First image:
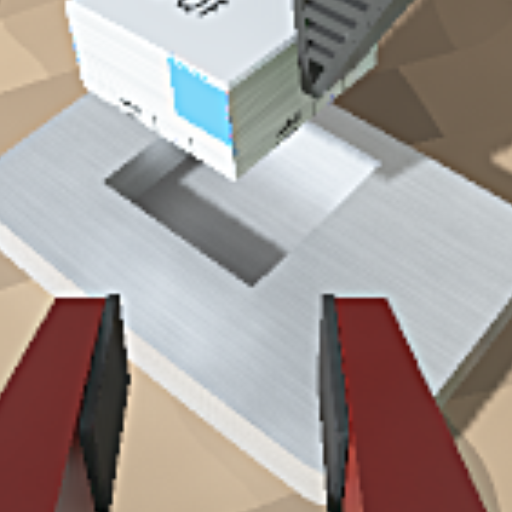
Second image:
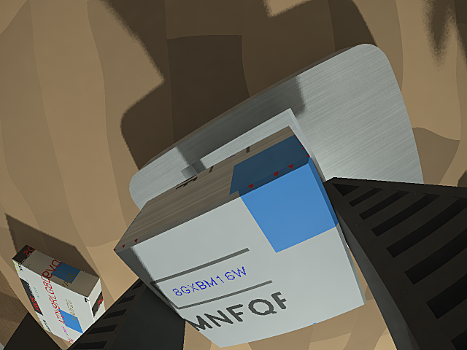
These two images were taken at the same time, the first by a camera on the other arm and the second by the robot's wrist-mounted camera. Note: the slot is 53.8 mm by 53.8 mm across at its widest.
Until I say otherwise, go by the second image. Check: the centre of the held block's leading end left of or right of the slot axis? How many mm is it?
7 mm left
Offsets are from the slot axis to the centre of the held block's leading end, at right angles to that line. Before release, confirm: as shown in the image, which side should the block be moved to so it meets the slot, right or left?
Right
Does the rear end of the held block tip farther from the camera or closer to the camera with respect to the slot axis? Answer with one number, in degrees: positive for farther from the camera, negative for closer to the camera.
0.9
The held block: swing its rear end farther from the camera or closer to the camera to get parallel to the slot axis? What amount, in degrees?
0.9° closer
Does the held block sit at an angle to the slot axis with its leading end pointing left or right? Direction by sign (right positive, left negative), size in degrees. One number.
2.0
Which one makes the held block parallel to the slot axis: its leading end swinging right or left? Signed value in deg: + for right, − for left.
-2.0
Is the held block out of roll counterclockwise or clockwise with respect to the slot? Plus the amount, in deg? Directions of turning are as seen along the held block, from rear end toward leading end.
0.9° clockwise
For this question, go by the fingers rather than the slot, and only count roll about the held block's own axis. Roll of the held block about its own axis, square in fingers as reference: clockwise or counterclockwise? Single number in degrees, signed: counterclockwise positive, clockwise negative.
-0.9
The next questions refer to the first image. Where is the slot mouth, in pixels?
[242, 172]
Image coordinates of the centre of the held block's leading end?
[229, 77]
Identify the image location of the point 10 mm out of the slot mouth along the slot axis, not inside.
[241, 146]
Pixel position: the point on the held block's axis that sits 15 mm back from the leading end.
[225, 29]
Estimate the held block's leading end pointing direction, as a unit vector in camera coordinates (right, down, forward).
[0.04, 0.67, 0.74]
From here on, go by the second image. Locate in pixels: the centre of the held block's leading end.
[251, 228]
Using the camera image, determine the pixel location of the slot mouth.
[264, 191]
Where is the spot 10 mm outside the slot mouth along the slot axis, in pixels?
[266, 201]
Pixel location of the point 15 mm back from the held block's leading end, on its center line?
[251, 258]
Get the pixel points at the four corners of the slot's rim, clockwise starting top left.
[180, 171], [290, 107], [338, 208], [242, 254]
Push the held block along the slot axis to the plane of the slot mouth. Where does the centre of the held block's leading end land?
[249, 191]
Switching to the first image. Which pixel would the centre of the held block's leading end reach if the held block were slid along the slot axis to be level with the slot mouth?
[234, 155]
